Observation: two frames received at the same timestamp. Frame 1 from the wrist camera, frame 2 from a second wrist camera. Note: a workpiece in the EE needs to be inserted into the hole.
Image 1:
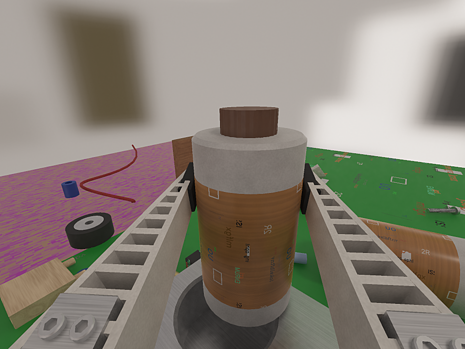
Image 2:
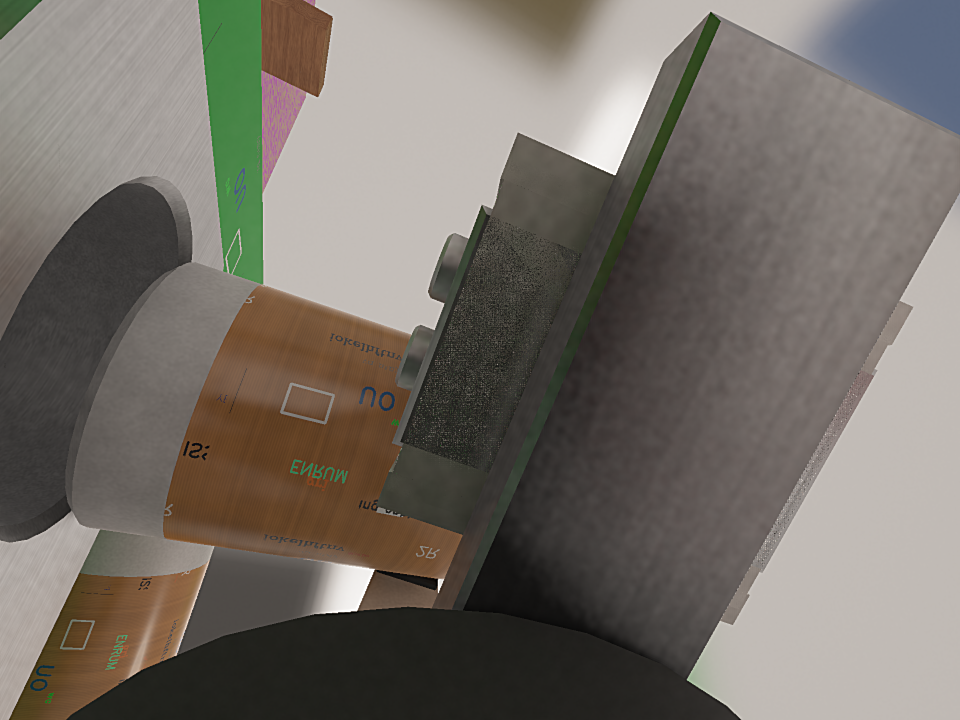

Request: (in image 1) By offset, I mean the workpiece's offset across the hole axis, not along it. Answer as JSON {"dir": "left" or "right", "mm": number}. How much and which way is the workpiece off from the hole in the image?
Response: {"dir": "right", "mm": 13}

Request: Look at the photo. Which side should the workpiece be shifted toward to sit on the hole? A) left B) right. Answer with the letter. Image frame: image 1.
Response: A

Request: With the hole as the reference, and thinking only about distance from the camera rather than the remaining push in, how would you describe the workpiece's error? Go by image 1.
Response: Further from the camera than the target
